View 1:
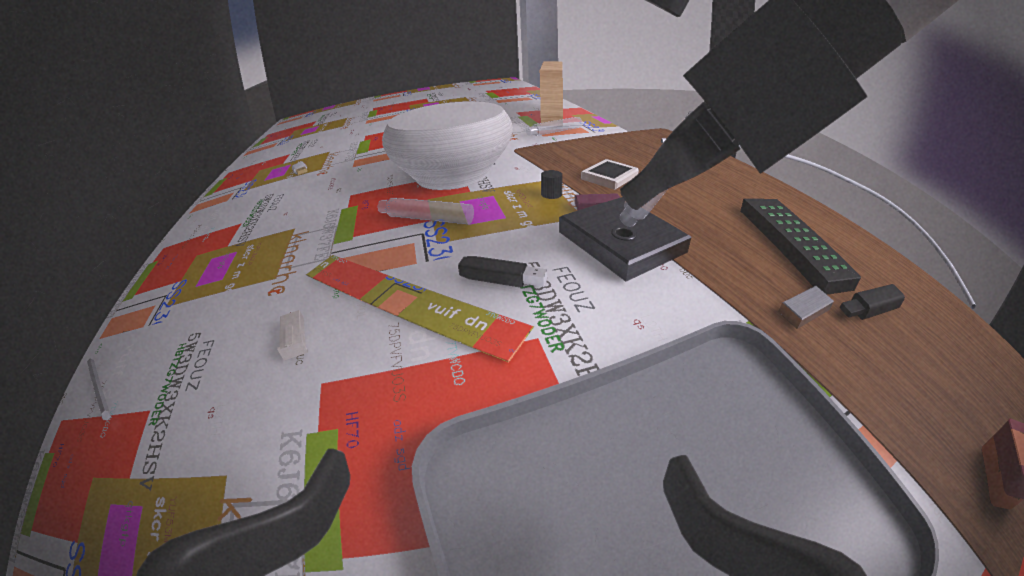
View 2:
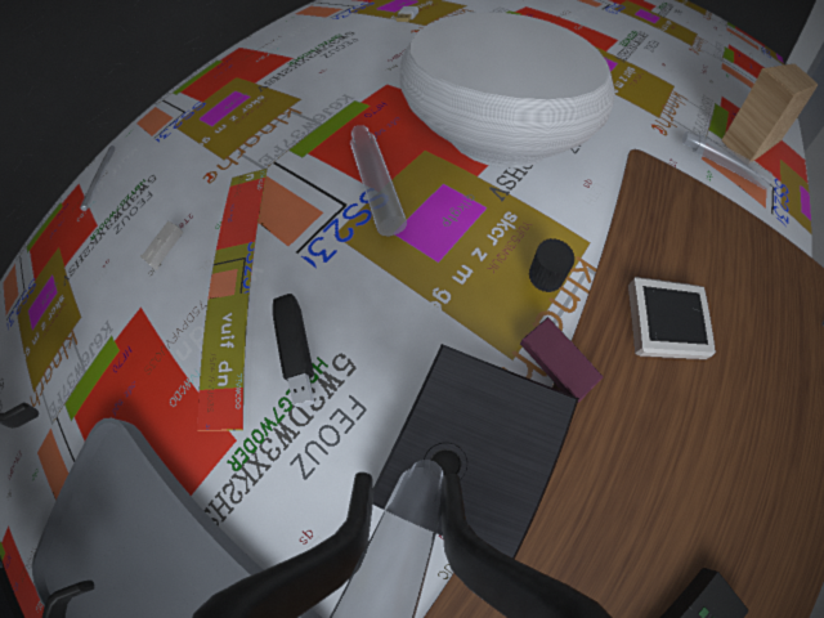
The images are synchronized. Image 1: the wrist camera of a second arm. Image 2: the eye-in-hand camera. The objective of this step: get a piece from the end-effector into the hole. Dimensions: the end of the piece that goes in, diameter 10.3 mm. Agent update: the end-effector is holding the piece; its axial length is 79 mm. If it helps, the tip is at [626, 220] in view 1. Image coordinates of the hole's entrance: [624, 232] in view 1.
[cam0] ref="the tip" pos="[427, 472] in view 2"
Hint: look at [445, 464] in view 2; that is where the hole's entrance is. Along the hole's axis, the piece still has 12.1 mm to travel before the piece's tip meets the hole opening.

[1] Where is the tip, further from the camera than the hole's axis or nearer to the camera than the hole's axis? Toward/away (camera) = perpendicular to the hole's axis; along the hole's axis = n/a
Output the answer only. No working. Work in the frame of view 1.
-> Nearer

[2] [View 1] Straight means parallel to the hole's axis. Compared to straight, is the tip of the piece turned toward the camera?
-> No

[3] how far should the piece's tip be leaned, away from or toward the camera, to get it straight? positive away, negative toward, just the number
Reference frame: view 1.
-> -15.7°

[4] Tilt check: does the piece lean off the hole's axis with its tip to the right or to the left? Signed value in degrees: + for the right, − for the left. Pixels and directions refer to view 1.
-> -23.2

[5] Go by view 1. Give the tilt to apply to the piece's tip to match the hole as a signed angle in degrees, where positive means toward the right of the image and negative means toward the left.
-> +23.2°

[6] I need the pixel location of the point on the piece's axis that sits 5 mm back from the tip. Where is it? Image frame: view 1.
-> [630, 215]

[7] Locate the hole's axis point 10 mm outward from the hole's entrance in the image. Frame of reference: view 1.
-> [625, 218]

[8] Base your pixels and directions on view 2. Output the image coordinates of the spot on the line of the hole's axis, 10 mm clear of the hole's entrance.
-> [445, 464]

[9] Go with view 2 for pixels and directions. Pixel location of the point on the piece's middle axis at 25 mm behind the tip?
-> [412, 515]

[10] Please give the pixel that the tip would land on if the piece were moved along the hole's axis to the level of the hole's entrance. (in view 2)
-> [428, 471]

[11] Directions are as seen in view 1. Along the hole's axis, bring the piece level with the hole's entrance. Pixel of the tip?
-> [624, 237]
